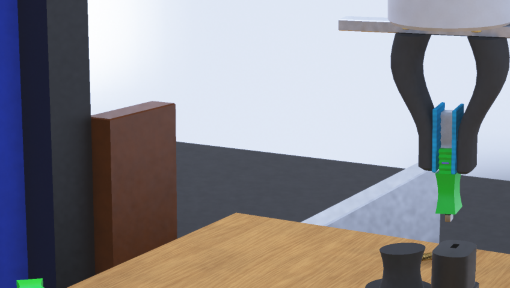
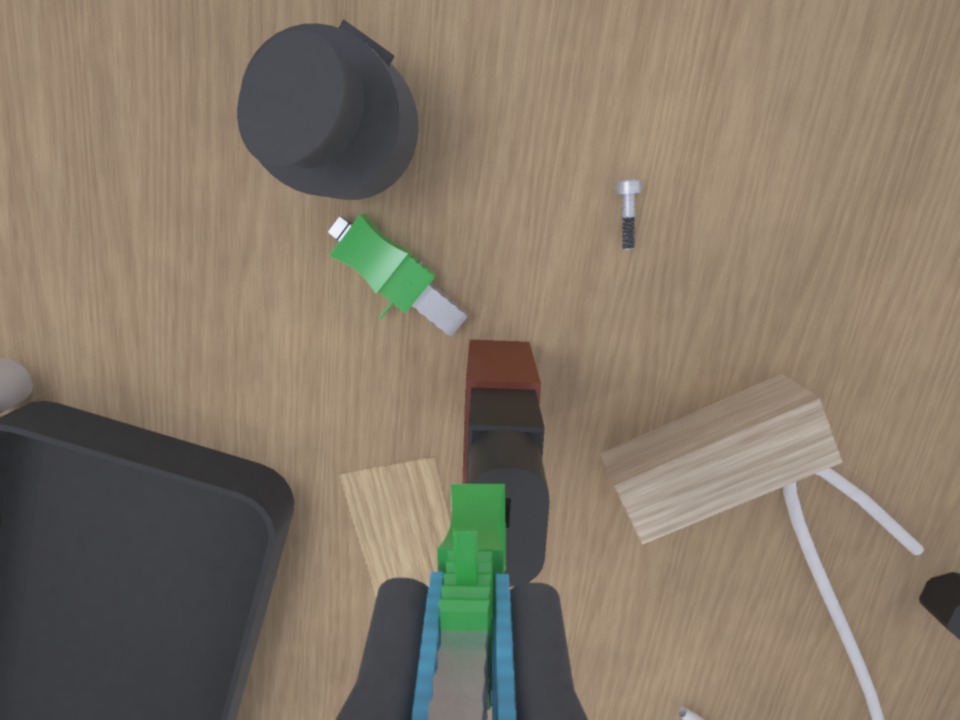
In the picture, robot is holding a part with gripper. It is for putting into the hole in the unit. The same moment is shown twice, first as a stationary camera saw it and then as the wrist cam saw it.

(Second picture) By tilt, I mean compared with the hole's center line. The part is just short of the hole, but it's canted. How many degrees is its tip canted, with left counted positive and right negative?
-3°
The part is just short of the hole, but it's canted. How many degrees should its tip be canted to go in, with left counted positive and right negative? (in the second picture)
+3°
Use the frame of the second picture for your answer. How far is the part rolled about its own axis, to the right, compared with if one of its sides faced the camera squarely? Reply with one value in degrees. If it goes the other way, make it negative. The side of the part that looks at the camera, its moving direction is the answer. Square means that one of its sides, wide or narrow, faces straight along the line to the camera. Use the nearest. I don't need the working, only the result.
-6
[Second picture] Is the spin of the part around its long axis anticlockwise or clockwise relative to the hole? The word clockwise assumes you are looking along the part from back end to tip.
anticlockwise
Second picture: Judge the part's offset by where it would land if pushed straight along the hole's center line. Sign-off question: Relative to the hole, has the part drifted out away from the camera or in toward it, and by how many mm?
In toward the camera, 7 mm
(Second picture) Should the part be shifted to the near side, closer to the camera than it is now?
No
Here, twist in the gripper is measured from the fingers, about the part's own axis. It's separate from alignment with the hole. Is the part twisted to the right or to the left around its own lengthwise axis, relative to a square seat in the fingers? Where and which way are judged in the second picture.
left
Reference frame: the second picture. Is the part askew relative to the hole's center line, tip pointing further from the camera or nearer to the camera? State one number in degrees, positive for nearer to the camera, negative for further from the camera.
-1
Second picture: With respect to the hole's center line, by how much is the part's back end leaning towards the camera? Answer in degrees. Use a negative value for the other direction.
1
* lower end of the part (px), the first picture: (449, 220)
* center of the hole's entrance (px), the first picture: (454, 246)
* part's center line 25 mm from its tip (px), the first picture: (448, 173)
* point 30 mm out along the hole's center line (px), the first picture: (457, 189)
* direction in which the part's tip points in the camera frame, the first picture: [0.03, 0.98, 0.17]
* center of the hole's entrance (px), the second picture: (503, 512)
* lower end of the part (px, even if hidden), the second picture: (480, 511)
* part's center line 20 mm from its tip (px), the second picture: (473, 574)
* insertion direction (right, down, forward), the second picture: [0.01, -0.29, 0.96]
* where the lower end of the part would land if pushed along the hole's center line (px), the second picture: (480, 484)
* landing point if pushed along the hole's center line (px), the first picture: (448, 241)
